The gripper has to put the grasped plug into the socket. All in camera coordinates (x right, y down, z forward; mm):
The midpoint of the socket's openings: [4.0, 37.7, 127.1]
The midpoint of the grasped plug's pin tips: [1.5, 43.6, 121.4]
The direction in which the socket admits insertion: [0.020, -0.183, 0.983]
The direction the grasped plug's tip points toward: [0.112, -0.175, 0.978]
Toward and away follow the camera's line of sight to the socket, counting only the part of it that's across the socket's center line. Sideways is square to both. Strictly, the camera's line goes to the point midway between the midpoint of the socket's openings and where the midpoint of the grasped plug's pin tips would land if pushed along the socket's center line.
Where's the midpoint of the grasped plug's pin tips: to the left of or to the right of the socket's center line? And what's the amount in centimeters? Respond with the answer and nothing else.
0.24 cm left
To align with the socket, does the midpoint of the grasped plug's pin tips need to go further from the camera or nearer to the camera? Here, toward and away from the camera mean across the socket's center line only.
Nearer
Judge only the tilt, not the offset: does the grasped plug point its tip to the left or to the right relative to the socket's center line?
Right
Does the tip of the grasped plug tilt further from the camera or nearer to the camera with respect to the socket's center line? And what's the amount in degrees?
0°
